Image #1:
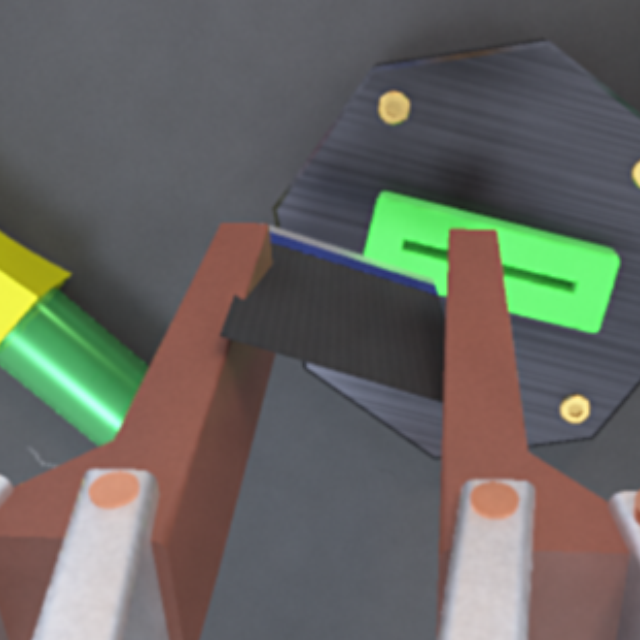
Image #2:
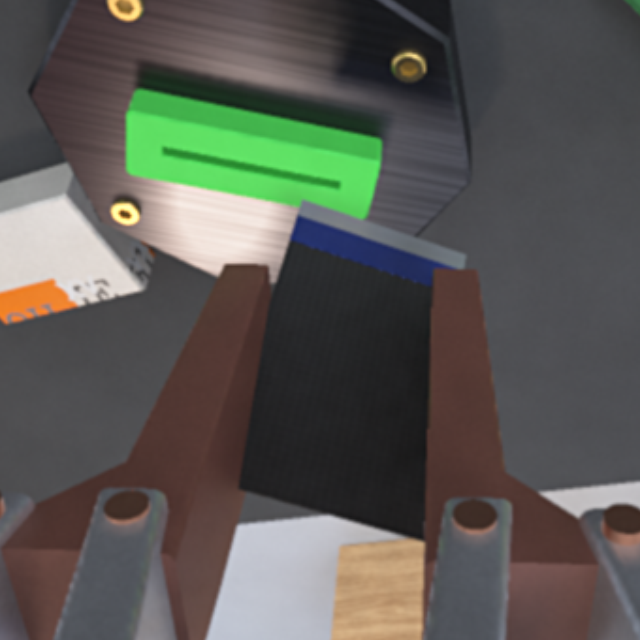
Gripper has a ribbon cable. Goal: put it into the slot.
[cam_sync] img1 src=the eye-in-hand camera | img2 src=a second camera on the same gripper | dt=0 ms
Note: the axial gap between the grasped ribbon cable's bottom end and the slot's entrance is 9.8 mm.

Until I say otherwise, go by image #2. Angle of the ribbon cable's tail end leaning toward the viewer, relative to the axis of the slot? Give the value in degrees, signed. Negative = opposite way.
0.0
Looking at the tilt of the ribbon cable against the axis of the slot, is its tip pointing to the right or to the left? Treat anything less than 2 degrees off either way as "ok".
right
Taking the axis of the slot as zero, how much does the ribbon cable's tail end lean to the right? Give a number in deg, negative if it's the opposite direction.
-5.8
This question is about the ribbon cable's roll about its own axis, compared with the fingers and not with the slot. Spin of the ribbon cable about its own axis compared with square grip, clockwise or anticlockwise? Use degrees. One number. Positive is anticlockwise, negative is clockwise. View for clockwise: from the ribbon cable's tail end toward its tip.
-18.3
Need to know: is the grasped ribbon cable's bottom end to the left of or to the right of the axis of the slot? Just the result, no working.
right
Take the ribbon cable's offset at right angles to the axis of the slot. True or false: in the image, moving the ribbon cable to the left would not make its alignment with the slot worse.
True
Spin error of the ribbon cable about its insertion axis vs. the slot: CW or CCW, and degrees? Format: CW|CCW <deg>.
CW 5.3
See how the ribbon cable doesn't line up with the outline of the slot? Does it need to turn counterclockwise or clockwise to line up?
counterclockwise
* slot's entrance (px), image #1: (489,266)
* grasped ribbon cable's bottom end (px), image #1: (348,252)
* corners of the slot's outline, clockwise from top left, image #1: (404,239), (577,283), (574,293), (401,249)
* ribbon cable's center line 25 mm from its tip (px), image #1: (348,295)
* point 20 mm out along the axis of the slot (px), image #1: (493,296)
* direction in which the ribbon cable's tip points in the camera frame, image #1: [-0.08, -0.30, 0.95]
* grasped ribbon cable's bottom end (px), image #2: (384,228)
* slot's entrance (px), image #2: (252,169)
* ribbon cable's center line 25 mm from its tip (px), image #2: (360,336)
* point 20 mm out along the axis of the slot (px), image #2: (235,249)
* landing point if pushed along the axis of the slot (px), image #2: (387,190)
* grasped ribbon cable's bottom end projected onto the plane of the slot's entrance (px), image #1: (353,240)
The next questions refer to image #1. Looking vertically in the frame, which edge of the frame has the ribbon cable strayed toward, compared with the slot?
The top edge
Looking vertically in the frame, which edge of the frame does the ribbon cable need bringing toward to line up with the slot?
The bottom edge
